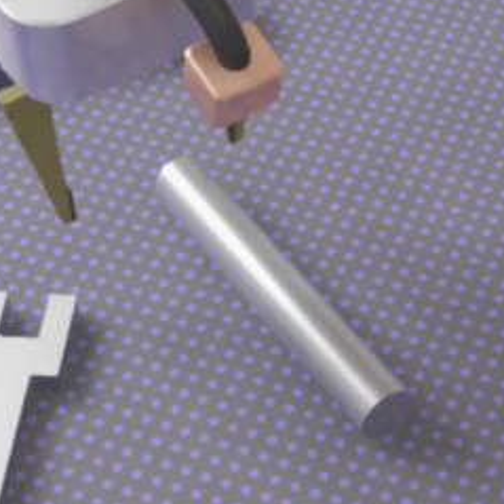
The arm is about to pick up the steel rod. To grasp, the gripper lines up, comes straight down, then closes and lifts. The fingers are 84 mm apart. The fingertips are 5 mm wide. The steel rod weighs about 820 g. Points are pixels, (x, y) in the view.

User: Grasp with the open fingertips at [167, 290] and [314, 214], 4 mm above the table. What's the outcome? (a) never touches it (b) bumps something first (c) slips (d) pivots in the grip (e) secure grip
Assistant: d
